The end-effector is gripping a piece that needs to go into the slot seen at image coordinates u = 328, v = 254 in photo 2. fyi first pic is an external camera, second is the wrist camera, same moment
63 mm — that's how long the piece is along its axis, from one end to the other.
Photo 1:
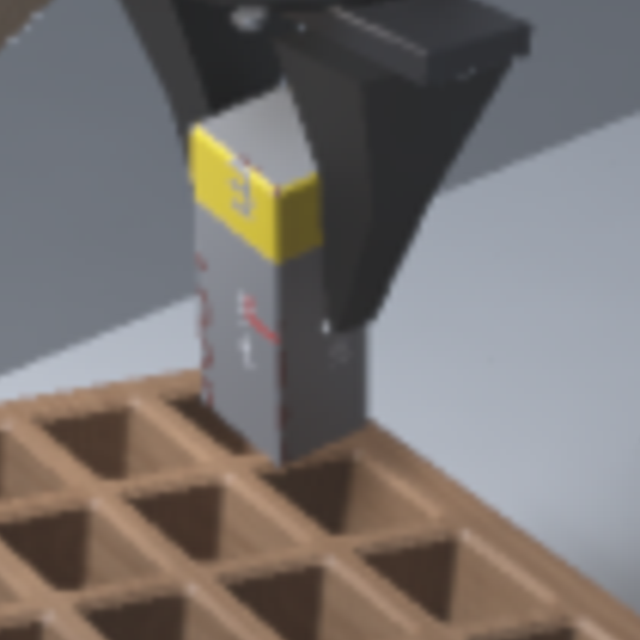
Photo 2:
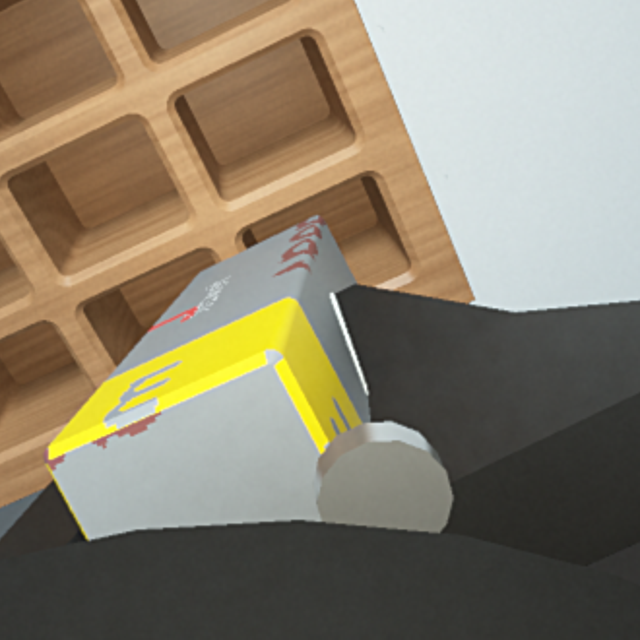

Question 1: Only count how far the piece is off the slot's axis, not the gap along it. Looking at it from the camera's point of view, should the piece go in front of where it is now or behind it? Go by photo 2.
front
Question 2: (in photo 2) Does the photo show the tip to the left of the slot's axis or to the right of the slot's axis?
Left
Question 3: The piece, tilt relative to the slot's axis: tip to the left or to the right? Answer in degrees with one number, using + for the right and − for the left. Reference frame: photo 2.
10
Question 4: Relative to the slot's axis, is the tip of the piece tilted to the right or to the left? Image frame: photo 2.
Right
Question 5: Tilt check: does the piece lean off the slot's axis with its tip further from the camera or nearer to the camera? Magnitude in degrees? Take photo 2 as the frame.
Further, 13°
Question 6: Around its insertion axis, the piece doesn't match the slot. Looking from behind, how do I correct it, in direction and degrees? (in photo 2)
Clockwise by 4°
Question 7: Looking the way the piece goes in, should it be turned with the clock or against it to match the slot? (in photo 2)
With it
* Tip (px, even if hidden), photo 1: [284, 413]
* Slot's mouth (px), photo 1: [248, 414]
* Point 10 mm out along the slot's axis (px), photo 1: [253, 367]
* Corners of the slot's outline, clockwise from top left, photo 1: [162, 394], [258, 377], [335, 435], [237, 454]
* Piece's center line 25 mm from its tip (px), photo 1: [282, 309]
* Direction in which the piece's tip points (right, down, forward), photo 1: [0.15, 0.75, 0.64]
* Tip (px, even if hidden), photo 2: [283, 292]
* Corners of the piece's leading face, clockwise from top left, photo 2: [202, 275], [318, 218], [367, 310], [249, 363]
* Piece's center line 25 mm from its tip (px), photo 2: [263, 344]
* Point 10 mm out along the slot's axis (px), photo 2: [339, 277]
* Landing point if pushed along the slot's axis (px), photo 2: [280, 281]
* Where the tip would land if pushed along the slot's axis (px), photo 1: [281, 437]
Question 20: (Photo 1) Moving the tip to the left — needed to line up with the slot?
Yes
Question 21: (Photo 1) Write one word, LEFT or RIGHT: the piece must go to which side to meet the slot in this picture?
LEFT
